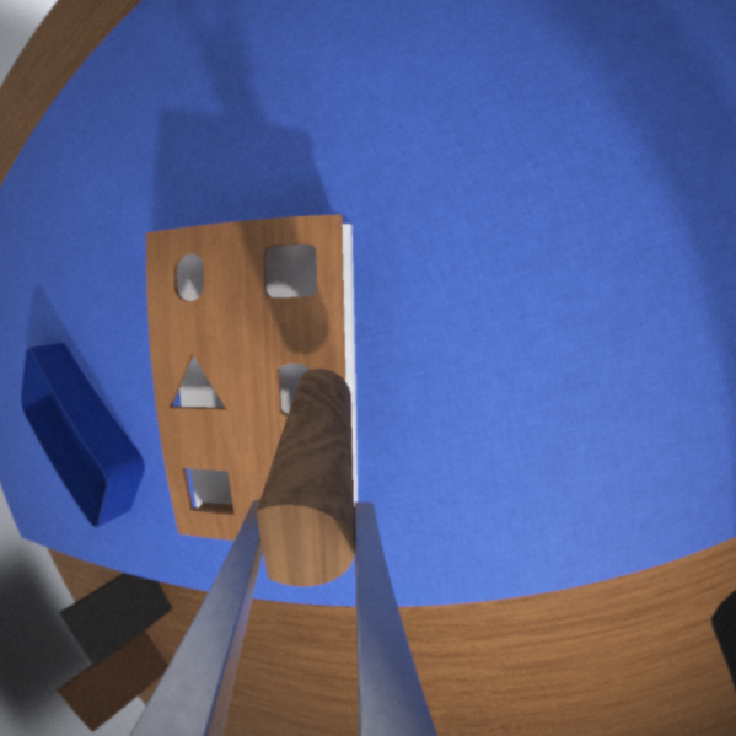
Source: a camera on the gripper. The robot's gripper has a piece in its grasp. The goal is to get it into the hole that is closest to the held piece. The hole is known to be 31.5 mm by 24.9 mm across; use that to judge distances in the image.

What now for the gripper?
Swing the piece's rear end 2 degrees to the left and 8 degrees toward the top of the picture, pivoting on its tip. Shift the piece 18 mm to the left and 3 mm toward the bottom of the picture. Then push it straight in.
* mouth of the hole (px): (294, 390)
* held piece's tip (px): (320, 398)
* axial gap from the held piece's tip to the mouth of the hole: 28 mm
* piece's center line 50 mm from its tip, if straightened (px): (305, 431)
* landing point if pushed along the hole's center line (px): (325, 386)
